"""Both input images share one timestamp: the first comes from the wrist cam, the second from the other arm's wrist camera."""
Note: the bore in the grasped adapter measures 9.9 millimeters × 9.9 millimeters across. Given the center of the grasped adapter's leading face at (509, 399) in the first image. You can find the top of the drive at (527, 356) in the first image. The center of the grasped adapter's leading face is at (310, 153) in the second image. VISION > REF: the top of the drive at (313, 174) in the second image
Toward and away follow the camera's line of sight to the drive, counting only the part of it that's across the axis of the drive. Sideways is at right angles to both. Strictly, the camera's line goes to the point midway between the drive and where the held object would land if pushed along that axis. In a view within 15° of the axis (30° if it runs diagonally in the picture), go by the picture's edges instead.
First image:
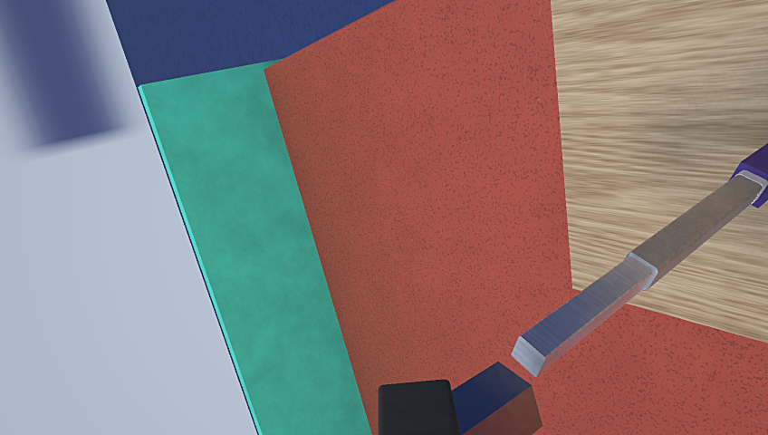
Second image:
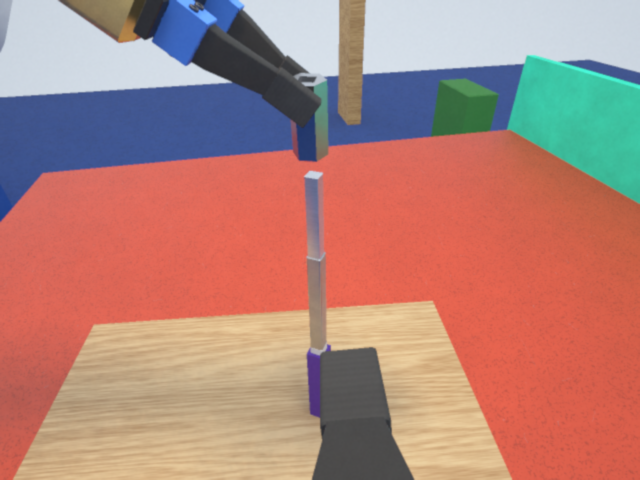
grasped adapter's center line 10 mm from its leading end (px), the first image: (486, 415)
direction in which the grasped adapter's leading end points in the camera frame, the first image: [0.78, -0.23, 0.59]
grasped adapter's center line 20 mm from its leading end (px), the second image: (309, 123)
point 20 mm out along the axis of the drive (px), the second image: (312, 144)
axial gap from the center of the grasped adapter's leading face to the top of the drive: 11.0 mm
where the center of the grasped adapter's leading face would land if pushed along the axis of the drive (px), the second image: (311, 169)
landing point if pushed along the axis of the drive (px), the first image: (533, 379)
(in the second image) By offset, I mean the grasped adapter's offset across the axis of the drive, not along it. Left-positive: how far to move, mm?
-1.4 mm
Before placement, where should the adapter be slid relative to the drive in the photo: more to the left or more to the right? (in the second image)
It should be slid more to the right.
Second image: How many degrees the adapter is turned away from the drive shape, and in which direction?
12° counterclockwise
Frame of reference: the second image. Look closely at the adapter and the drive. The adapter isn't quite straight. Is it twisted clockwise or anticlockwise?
anticlockwise
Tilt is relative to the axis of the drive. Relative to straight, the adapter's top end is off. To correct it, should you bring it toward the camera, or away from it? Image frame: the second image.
away
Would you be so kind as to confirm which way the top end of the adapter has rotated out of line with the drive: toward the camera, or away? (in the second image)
Toward
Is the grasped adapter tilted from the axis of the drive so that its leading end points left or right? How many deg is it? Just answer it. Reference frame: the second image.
right, 1°
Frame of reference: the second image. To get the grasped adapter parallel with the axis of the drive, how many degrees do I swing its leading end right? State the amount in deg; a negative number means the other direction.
-1
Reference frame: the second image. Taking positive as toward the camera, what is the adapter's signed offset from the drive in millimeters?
-7.4 mm
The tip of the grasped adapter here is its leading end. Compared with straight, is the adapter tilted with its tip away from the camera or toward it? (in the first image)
It's tilted with its tip away from the camera.
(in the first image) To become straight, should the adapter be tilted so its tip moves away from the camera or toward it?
It should be tilted so its tip moves toward the camera.
